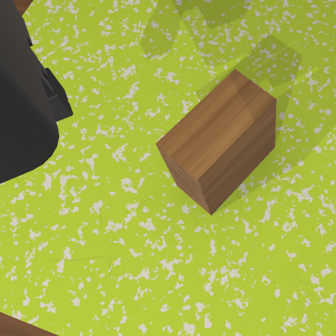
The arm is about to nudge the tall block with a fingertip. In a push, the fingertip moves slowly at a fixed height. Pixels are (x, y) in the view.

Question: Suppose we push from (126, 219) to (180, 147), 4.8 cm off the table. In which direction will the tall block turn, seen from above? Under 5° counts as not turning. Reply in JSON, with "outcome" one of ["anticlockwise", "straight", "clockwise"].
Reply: {"outcome": "clockwise"}
